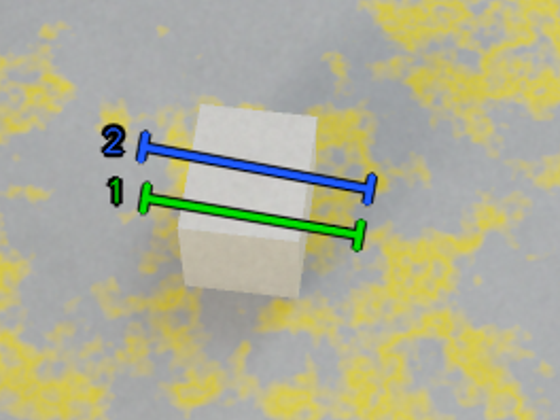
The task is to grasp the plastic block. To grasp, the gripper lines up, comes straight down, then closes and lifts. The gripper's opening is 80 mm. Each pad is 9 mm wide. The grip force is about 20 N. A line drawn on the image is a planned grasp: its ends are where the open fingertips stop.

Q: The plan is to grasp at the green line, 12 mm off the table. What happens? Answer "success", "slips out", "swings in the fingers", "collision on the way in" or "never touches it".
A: success
